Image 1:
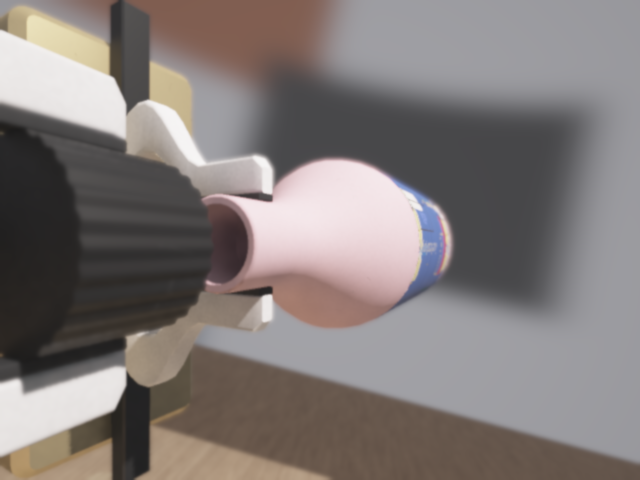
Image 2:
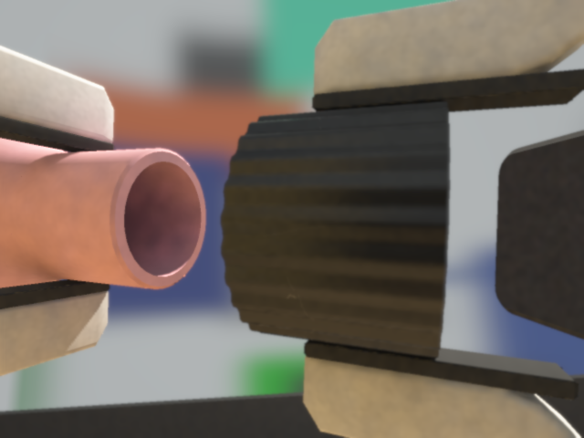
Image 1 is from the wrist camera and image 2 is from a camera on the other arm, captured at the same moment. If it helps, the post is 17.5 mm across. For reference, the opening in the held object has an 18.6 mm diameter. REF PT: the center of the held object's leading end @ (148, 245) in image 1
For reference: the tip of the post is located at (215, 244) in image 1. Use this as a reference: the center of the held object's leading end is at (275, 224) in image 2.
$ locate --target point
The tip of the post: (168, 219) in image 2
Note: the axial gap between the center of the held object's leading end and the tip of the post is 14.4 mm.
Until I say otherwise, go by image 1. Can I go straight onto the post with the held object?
Yes. It's lined up and straight, so push it straight on.
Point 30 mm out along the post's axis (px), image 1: (24, 243)
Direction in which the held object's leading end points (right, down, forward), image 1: [0.44, -0.01, 0.90]
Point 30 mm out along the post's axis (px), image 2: (421, 228)
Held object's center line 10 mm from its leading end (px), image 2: (364, 227)
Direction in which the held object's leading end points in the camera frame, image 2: [-0.94, -0.03, 0.33]
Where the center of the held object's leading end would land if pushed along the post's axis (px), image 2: (170, 220)
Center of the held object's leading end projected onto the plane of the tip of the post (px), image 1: (216, 245)
